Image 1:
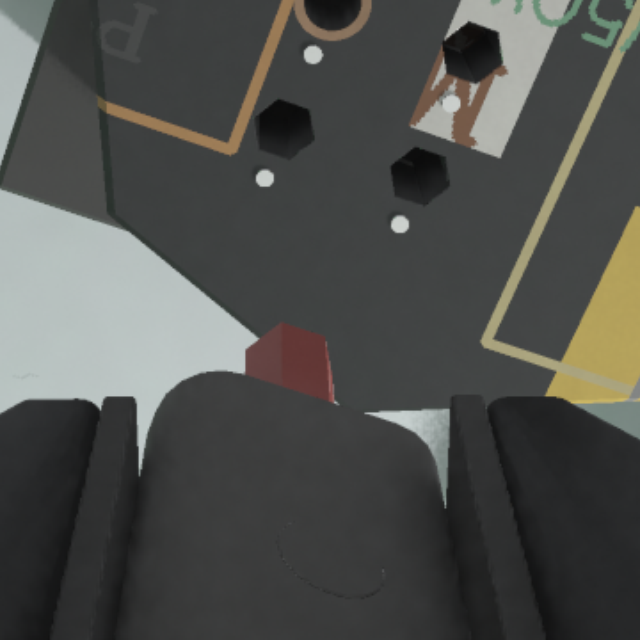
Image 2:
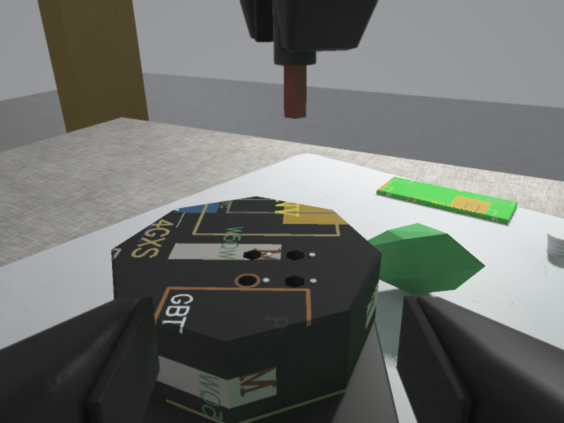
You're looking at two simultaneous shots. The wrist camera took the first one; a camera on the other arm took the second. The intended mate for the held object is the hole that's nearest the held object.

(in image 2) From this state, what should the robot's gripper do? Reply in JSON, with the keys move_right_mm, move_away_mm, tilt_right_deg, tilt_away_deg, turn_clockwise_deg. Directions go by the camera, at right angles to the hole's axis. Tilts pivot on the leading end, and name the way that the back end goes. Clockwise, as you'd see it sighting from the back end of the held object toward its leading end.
{"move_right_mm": 0.0, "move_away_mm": 0.0, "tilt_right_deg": 0, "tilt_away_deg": 0, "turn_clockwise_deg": 0}
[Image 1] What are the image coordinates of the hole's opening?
(283,129)
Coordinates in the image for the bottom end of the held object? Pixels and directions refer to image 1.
(289,361)
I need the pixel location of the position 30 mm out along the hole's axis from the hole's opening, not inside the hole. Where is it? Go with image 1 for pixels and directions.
(286,237)
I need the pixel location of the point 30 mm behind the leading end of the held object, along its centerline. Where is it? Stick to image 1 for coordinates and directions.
(295,624)
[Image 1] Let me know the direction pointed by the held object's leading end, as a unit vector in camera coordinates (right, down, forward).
[-0.02, -0.32, 0.95]
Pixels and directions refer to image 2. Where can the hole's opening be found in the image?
(294,281)
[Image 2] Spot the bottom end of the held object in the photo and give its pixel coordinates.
(295,116)
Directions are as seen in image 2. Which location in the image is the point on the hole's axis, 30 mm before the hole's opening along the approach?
(294,195)
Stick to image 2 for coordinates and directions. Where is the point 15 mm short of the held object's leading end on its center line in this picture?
(295,57)
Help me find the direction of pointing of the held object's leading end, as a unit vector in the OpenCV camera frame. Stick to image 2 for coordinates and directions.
[0.01, 0.90, 0.43]
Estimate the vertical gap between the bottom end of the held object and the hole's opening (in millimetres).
53 mm
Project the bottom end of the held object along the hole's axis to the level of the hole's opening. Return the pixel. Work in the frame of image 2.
(294,281)
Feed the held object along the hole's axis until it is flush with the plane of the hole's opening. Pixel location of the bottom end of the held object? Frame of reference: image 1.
(283,129)
